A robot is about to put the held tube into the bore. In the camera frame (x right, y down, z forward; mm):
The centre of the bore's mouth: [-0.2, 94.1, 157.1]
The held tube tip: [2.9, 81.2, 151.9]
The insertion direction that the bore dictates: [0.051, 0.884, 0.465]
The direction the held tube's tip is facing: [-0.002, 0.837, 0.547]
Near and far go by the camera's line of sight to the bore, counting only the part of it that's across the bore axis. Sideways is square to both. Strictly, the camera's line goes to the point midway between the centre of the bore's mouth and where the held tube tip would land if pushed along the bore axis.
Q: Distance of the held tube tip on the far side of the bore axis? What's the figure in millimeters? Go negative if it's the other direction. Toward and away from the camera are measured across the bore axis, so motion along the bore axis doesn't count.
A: 1.1
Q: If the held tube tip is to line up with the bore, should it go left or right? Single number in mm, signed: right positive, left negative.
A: -3.9
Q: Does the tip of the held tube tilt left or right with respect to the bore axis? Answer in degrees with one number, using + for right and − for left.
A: -3
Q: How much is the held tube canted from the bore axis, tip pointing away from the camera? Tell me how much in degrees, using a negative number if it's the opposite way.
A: 6
